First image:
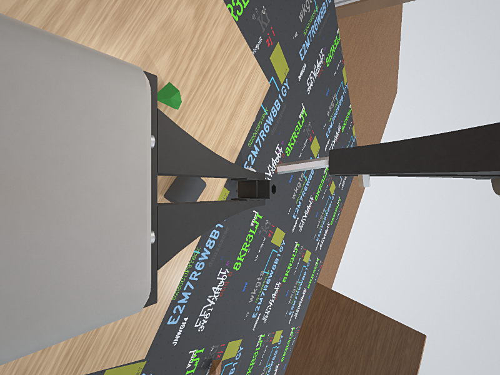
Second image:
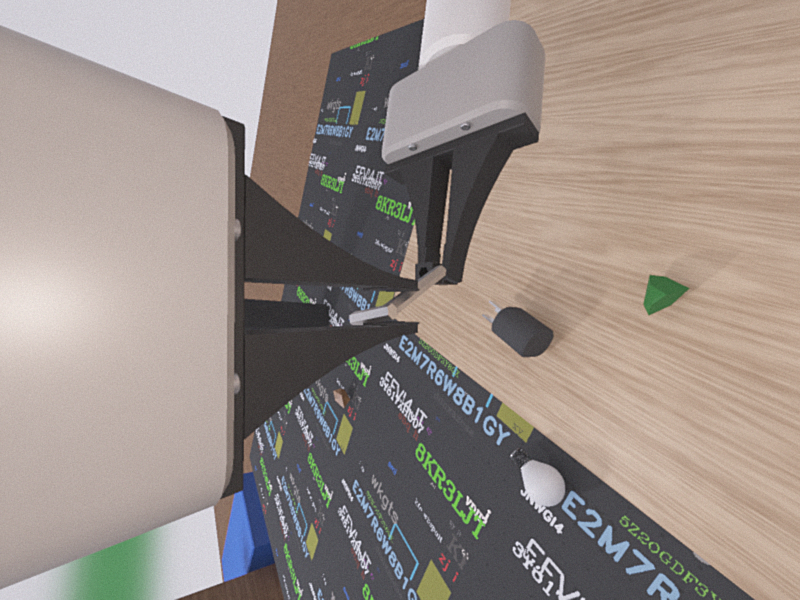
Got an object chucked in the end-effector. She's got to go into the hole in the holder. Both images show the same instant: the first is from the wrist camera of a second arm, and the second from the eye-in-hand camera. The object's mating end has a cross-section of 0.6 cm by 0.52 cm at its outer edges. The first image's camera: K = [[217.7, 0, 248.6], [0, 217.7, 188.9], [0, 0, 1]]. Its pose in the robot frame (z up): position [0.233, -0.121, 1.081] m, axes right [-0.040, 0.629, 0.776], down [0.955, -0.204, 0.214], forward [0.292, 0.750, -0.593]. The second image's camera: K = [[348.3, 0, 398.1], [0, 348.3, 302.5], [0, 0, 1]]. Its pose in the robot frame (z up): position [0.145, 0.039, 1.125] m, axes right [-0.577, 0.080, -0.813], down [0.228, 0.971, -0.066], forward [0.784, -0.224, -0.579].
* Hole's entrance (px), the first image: (273, 189)
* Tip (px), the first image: (276, 169)
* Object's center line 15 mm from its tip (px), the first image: (302, 165)
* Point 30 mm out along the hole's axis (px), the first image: (324, 189)
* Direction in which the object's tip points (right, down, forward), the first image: [-0.98, 0.13, 0.17]
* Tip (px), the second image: (440, 270)
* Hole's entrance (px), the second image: (423, 272)
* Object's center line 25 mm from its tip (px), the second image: (415, 290)
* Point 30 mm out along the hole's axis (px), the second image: (380, 267)
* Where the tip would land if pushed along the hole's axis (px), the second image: (443, 271)
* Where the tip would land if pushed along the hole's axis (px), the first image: (273, 169)
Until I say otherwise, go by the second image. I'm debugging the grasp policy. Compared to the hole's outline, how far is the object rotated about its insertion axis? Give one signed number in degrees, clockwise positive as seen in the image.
-9°
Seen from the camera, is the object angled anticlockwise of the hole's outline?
Yes
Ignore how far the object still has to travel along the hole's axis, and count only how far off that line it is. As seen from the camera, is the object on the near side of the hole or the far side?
near
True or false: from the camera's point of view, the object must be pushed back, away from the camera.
True
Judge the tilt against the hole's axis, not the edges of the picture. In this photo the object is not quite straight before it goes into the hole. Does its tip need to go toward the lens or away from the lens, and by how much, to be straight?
Toward the lens, 12°
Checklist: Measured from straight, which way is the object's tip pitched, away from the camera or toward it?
The tip is pitched 12° away from the camera.
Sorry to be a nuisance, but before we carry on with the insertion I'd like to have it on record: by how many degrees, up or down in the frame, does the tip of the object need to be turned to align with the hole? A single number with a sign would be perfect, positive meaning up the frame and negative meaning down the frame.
-22°
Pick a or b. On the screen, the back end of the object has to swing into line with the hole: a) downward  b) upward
b
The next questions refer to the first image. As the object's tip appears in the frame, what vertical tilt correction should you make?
Tip tilted up
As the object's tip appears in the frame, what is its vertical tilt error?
Tip tilted down
